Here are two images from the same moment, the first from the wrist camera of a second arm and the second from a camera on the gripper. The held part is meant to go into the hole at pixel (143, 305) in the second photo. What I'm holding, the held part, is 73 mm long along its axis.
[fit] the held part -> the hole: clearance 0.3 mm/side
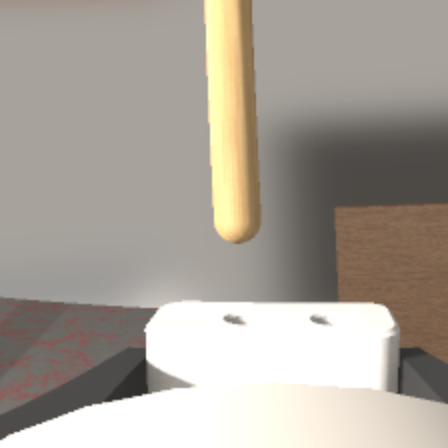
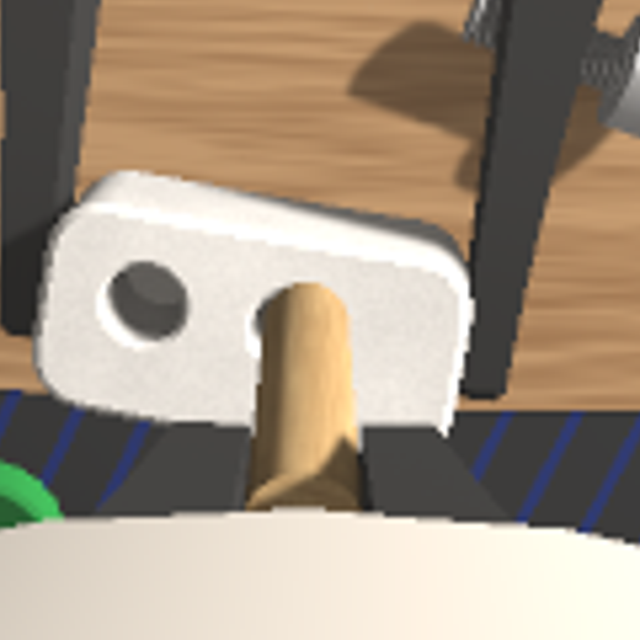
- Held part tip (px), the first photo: [238, 242]
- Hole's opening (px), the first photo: [336, 318]
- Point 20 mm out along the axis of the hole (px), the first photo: [337, 229]
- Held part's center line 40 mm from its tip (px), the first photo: [230, 49]
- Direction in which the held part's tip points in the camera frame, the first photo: [0.04, 1.00, -0.01]
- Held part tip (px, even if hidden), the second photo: [306, 313]
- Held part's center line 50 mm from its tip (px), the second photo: [304, 443]
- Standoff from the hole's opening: 18.2 mm
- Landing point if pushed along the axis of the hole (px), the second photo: [313, 278]
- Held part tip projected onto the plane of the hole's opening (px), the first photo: [239, 327]

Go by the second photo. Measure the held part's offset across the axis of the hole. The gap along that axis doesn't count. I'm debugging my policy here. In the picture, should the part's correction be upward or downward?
Downward

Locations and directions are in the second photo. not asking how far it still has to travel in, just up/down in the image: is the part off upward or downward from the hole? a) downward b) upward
b

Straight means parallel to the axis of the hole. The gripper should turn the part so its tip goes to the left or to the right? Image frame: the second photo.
So the tip goes to the right.

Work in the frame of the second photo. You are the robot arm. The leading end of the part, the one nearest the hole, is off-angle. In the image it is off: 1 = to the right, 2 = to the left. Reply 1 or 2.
2

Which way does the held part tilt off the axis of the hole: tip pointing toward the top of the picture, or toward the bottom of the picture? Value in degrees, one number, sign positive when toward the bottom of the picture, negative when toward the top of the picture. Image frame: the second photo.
0

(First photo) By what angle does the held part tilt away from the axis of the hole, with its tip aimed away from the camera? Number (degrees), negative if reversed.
0
